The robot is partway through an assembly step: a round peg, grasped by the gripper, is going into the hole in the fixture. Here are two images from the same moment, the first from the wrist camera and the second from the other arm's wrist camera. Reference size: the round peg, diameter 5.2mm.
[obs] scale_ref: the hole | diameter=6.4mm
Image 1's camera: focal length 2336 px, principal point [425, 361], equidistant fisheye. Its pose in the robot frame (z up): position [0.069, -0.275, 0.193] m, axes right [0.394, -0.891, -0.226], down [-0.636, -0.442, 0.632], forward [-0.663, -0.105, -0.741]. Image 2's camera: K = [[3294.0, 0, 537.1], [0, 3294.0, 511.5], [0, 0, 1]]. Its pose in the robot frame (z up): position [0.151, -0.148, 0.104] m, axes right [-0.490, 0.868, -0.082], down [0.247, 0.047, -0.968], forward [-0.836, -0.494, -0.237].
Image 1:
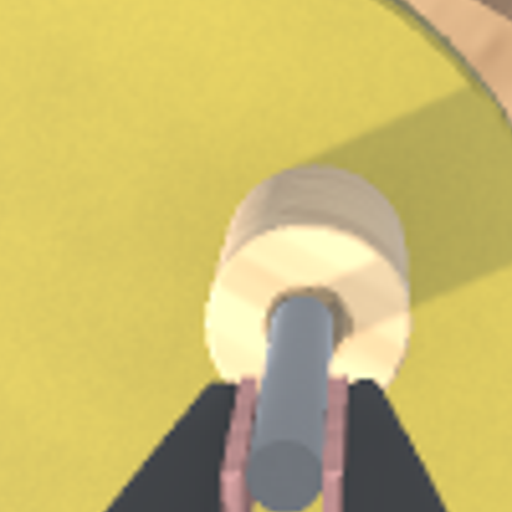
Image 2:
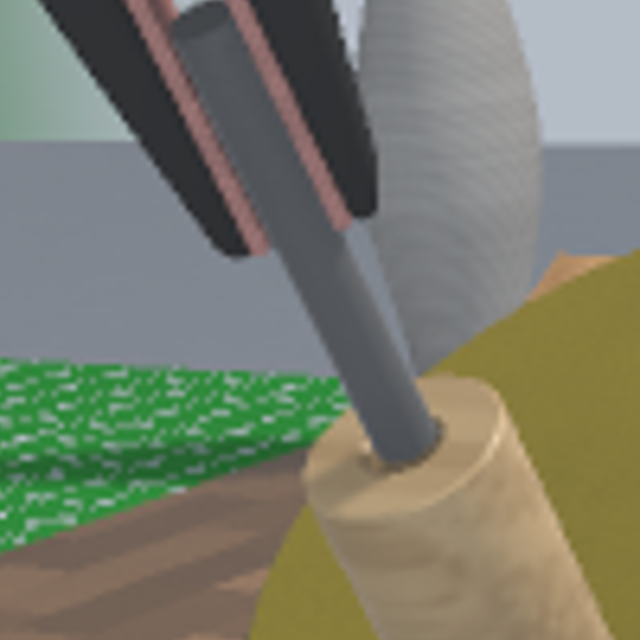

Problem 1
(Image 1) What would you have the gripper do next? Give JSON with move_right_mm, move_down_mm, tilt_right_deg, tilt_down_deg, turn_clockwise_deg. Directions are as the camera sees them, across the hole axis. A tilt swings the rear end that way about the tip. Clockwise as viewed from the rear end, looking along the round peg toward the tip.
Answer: {"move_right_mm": 0.5, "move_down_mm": 0.0, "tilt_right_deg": 0, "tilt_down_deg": 0, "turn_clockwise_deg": 0}
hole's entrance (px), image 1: [308, 326]
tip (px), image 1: [302, 326]
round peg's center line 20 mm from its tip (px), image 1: [294, 392]
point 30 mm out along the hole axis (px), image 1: [298, 430]
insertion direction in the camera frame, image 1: [-0.02, -0.26, 0.96]
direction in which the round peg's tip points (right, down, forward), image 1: [-0.02, -0.26, 0.96]
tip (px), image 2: [406, 441]
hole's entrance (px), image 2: [401, 443]
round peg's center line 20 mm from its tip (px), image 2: [310, 243]
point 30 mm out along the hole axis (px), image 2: [252, 141]
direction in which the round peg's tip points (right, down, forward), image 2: [0.34, 0.73, 0.59]
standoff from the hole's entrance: 0 mm
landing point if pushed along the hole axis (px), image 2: [407, 442]
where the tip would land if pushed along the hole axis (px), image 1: [302, 325]
